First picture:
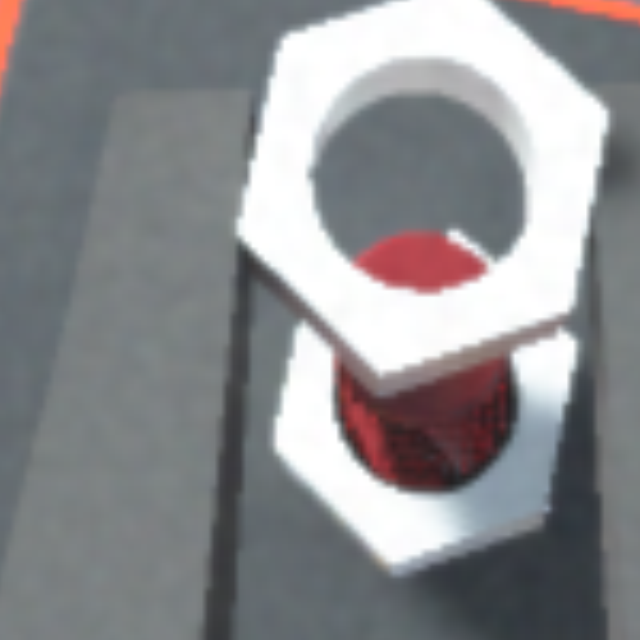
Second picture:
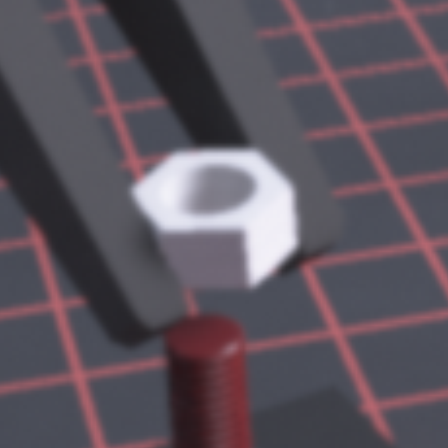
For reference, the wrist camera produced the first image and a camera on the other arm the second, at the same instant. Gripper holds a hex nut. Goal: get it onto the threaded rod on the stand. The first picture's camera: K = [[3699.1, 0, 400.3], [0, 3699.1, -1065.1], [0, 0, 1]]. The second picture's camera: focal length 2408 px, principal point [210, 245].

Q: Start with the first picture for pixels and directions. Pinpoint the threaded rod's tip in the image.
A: [420, 326]
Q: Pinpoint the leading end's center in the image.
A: [417, 205]
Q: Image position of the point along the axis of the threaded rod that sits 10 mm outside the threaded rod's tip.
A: [417, 286]
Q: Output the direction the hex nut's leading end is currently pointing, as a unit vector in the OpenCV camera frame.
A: [-0.03, 0.49, 0.87]
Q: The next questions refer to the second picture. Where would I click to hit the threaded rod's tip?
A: [203, 334]
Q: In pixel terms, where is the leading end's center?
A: [216, 251]
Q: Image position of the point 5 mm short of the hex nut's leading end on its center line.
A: [211, 206]
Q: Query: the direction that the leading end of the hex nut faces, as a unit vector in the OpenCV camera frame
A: [0.09, 0.83, 0.55]
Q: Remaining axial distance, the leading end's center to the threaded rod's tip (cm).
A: 1.1 cm
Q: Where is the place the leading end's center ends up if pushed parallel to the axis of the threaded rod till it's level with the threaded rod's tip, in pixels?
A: [222, 346]
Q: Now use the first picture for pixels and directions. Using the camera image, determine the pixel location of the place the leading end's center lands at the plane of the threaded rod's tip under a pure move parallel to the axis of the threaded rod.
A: [421, 253]
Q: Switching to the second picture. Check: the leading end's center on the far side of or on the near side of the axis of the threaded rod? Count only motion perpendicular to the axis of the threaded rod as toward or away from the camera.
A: near side
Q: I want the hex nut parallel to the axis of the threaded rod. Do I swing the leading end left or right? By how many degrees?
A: left, 2°
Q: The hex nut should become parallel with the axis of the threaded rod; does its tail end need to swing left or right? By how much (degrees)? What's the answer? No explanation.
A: right, 2°
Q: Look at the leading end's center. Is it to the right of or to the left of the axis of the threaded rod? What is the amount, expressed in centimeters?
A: right, 0.2 cm
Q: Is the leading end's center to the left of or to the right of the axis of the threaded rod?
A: right
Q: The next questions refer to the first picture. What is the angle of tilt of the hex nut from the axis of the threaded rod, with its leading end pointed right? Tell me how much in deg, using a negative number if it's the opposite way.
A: -3
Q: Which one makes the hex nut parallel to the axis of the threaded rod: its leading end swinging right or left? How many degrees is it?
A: right, 3°
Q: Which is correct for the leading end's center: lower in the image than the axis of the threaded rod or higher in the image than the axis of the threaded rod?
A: higher
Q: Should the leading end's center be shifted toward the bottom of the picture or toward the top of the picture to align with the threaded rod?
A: down
